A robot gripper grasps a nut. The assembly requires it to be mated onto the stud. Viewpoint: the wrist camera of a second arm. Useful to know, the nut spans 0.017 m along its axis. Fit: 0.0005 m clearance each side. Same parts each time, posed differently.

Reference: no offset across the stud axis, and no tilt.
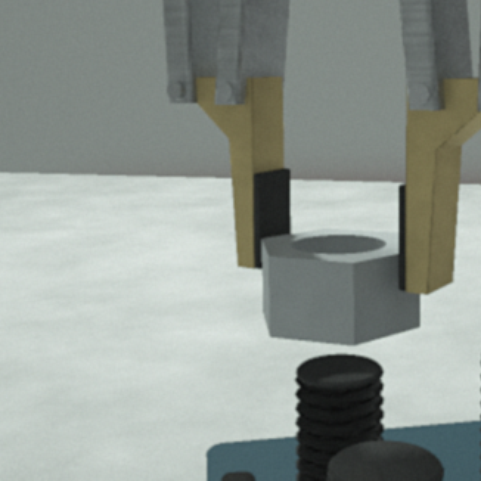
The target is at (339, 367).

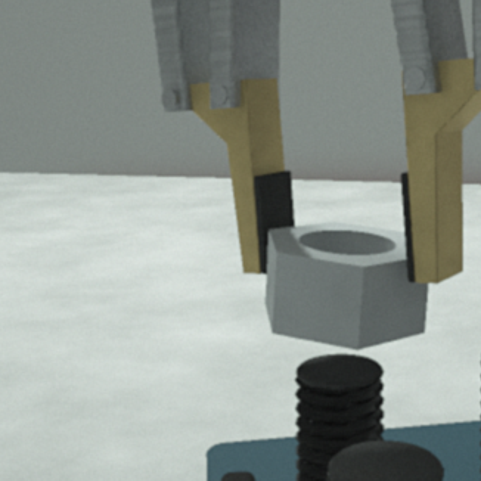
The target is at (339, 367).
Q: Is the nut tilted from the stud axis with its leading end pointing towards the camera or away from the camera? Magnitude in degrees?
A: away, 3 degrees

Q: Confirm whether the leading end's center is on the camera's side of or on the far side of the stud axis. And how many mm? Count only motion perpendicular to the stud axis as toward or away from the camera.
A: camera's side, 3.3 mm

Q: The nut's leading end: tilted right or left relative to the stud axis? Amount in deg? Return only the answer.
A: left, 4 degrees
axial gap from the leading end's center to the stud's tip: 11.9 mm

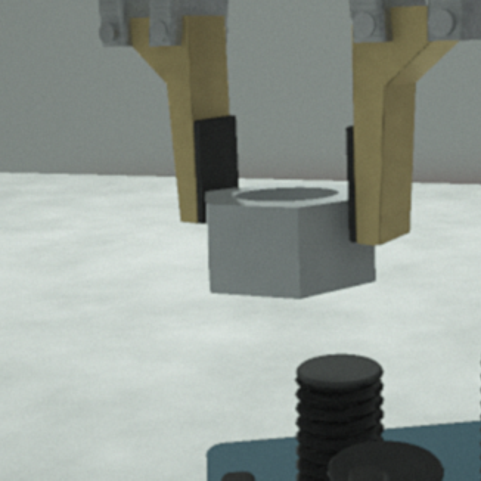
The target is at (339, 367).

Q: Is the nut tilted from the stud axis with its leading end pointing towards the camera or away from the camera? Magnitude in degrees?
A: towards, 1 degree

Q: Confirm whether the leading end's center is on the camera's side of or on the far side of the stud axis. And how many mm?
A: camera's side, 13.6 mm

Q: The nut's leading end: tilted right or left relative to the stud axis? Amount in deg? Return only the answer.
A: right, 1 degree
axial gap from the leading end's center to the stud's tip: 23.7 mm
